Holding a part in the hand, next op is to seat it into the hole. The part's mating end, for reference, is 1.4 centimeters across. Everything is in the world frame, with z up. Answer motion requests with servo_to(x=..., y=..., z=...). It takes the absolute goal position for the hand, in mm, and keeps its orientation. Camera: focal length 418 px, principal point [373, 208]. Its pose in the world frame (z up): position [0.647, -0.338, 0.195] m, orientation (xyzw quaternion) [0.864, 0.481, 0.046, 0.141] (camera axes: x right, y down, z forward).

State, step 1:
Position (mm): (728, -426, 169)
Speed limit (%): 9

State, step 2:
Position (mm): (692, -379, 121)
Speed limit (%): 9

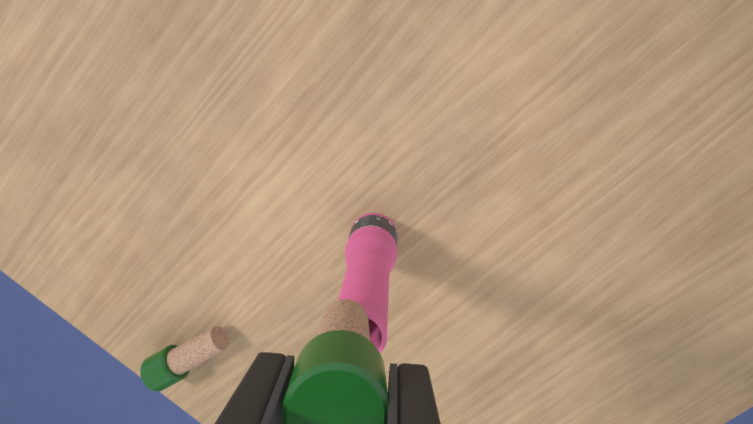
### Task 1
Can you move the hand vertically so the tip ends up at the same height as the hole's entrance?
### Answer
servo_to(x=692, y=-379, z=118)
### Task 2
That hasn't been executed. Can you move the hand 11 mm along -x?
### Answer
servo_to(x=681, y=-379, z=121)
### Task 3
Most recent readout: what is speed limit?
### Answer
9%
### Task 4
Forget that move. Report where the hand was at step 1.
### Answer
(728, -426, 169)
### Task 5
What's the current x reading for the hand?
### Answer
692
